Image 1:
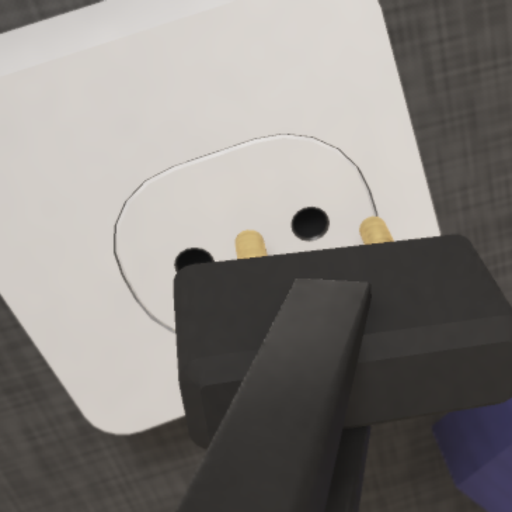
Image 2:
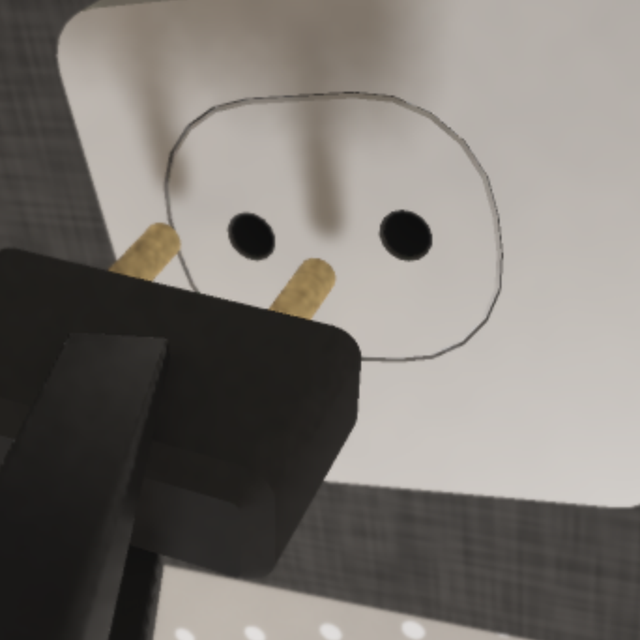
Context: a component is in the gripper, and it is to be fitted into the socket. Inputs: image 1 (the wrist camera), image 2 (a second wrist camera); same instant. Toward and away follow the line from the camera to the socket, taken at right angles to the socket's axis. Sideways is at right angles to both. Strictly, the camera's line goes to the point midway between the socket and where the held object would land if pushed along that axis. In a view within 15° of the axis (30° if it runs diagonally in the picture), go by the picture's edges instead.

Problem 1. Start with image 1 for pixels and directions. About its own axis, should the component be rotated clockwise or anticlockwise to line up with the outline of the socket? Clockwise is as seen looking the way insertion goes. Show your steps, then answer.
Across its tip, its midline runs from [235, 242] to [385, 226]
Matched to the socket, that would run from [239, 259] to [382, 209]
So it's rolled about 14° clockwise
Final answer: Anticlockwise
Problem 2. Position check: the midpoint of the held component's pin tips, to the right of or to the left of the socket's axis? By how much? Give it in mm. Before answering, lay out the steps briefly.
Tip at [311, 234], socket at [253, 244]
Gap along the axis ≈ 3.8 mm
Pushed straight in, it lands at [307, 222]
Its miss has a component of 58.5 px to the right
Scale that way ≈ 6.43 px/mm
Offset = 58.5 / 6.43 = 9.1 mm
Final answer: 9.1 mm right
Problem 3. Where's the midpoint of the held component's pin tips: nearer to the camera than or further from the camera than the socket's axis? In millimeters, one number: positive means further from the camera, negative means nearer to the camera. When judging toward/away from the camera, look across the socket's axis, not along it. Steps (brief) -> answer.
Image 1: tip at [311, 234], socket at [253, 244]
Image 2: tip at [241, 254], socket at [326, 236]
Let g be the gap along the axis, d the offset away from image 1's camera, and s the offset to the right in image 1
s ≈ 9.1 mm
In image 1 it looks 0.4 mm out along the axis: 0.49 g + 0.87 d - 0.05 s = 0.4
In image 2 it looks 7.8 mm out along the axis: 0.57 g - 0.61 d + 0.55 s = 7.8
Solving: g = 3.7 mm, d = -1.1 mm
Final answer: -1.1
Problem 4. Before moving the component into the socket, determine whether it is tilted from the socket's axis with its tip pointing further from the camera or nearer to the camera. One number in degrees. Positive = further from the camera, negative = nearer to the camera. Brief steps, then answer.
If it were straight, the component would be seen about 30° from end-on
It's seen about 28° from end-on
Its rear end leans 30 - 28 = 2° nearer to the camera, so its tip points further from the camera
Final answer: 2
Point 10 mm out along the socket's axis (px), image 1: [261, 277]
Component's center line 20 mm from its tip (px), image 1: [333, 299]
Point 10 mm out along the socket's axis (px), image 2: [291, 277]
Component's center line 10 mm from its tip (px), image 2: [203, 300]
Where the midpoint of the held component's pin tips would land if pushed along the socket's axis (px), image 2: [254, 239]
